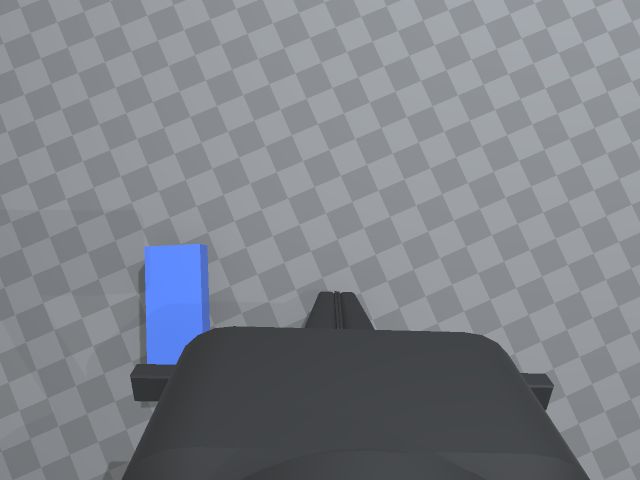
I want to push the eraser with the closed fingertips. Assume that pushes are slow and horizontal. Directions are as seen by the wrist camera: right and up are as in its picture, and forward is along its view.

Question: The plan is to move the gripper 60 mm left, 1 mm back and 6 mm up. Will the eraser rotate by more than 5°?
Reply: Yes.

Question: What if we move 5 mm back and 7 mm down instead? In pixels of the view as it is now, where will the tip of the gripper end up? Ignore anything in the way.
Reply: (336, 323)
